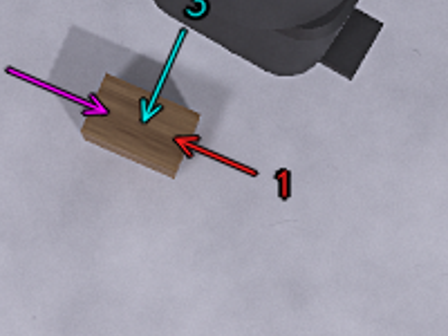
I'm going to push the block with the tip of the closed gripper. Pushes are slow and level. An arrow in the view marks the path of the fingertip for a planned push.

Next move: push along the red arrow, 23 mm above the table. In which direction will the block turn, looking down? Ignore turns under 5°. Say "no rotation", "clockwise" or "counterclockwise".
no rotation
